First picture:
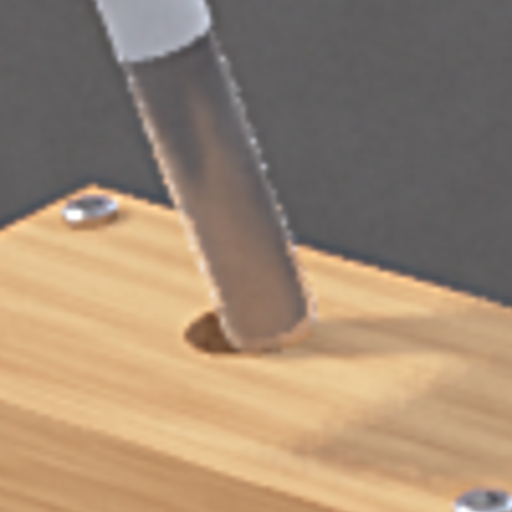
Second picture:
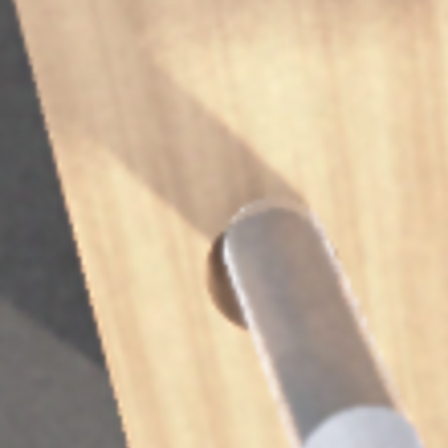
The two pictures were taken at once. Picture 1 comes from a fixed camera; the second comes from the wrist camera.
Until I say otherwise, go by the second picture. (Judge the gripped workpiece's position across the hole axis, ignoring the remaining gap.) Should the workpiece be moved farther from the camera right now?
Yes
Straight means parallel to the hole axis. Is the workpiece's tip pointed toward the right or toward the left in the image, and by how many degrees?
Toward the left, 11°
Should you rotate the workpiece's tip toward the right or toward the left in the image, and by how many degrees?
Toward the right, 11°
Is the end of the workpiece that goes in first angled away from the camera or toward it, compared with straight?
toward
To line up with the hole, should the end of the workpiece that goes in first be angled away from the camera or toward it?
away
